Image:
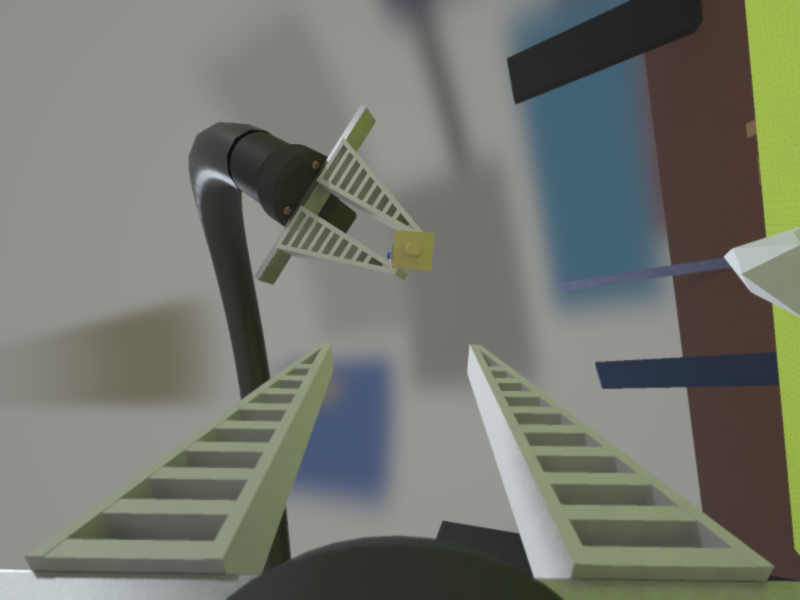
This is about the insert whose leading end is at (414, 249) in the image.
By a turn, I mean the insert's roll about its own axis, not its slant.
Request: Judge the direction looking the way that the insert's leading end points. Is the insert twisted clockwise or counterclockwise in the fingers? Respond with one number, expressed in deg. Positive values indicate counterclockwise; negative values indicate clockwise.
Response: -29

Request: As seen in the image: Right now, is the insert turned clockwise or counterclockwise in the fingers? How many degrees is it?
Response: Counterclockwise, 29 degrees

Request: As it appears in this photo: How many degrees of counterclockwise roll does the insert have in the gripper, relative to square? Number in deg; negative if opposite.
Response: 29

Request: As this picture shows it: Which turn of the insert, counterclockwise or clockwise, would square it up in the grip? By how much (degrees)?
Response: Clockwise, 29 degrees
